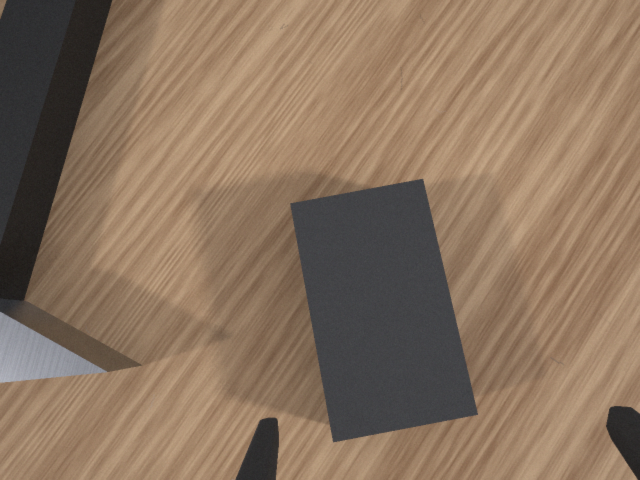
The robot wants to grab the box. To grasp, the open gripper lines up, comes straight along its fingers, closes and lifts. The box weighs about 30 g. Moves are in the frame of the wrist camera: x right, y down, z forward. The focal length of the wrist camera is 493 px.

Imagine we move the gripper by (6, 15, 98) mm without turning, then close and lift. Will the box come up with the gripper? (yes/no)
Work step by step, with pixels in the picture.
Open fingertips: (315, 369) and (471, 364)
Their height above the table: 12 mm
Way in: clear.
The fingers overlap it by 22 mm from their tips.
Width at the pads: 52 mm
Once gripped, the pads press on it about 5° from head-on.
Weight: about 30 g
Center of mass: (376, 306)
The pads can hold that.
Answer: yes

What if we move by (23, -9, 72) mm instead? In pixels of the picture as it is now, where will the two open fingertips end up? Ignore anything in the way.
(366, 316) and (548, 310)
